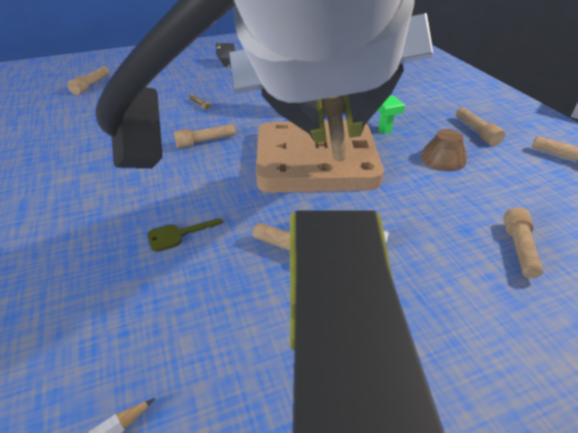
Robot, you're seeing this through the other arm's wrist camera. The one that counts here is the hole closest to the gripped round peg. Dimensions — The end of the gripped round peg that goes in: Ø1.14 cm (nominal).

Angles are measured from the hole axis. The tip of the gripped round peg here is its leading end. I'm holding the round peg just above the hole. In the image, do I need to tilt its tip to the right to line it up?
No
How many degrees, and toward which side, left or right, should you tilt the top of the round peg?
11 degrees, right
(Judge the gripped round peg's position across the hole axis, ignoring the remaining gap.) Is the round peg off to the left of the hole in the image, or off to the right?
It's off to the right.
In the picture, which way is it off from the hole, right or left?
right
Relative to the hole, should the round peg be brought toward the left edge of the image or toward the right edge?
It should be brought toward the left edge.
